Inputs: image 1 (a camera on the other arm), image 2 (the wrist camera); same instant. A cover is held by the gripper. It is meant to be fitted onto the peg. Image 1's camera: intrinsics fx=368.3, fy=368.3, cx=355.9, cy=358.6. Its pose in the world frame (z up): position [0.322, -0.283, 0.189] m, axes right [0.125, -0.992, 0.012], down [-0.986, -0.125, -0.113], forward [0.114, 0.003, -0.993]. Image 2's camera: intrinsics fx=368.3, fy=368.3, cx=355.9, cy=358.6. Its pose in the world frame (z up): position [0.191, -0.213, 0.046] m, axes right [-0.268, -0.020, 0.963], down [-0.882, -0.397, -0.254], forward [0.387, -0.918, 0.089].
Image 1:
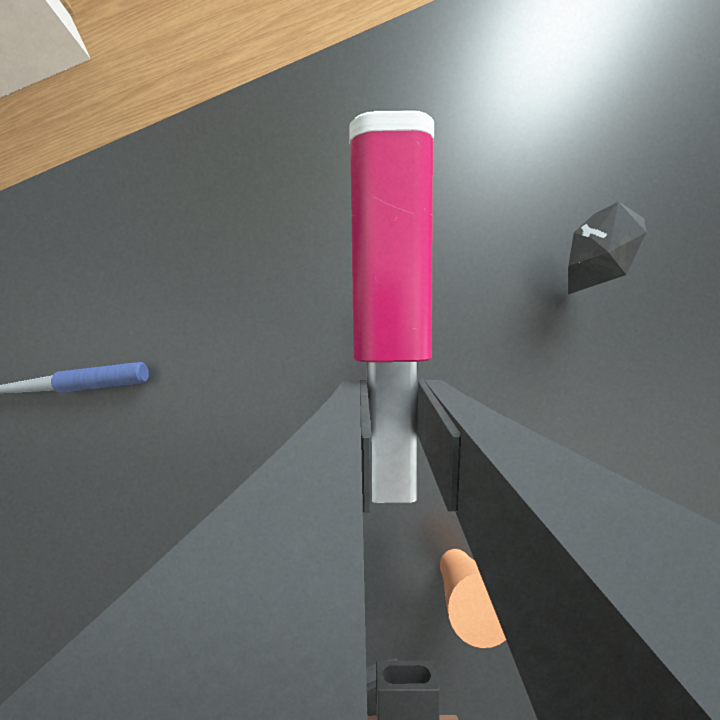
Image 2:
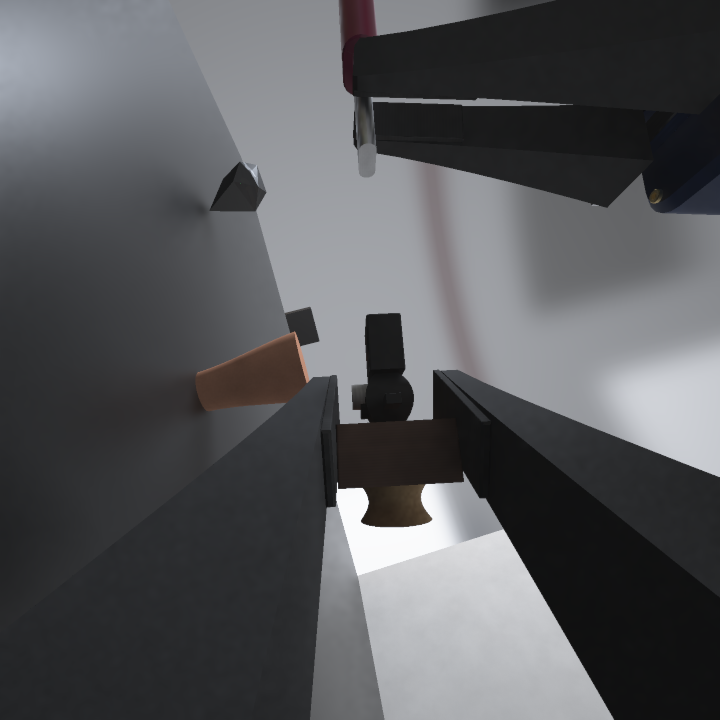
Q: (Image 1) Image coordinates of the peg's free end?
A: [392, 497]
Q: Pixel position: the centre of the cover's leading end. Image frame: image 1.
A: [406, 674]
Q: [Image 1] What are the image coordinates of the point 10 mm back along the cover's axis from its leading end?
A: [406, 703]
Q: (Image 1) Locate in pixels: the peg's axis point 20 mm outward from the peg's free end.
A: [392, 561]
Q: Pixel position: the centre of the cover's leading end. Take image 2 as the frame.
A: [381, 325]
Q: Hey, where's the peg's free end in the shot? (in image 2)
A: [367, 161]
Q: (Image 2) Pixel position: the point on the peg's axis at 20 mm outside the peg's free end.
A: [371, 212]
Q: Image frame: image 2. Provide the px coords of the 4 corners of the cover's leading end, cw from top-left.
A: [365, 313], [400, 312], [394, 334], [364, 335]
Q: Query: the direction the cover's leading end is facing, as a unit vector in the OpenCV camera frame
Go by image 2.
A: [-0.05, -0.96, 0.27]
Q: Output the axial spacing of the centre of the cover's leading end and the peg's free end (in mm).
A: 56.5 mm
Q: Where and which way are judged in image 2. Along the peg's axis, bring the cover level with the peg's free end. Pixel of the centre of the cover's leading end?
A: [369, 170]
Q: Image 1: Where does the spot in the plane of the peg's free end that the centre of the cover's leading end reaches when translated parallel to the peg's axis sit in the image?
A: [406, 499]
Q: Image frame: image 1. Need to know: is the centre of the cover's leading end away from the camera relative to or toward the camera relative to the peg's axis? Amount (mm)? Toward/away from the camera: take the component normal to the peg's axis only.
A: toward, 0.4 mm
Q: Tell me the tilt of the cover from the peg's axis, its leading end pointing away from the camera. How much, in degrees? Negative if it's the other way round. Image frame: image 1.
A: 0
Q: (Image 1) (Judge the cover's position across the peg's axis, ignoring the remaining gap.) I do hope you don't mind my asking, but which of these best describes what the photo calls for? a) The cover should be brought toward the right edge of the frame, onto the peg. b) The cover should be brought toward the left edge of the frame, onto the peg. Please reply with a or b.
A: b
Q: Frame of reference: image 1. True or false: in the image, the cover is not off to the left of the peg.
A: True
